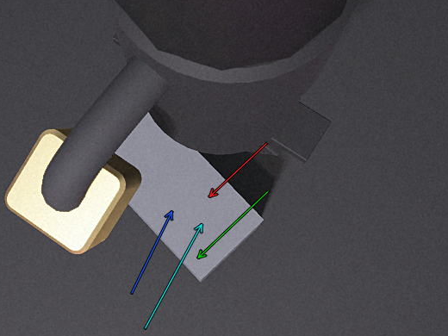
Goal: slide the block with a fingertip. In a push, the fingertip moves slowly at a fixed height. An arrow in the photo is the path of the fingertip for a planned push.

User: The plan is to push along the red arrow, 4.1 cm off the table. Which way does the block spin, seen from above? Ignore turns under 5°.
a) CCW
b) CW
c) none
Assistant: b
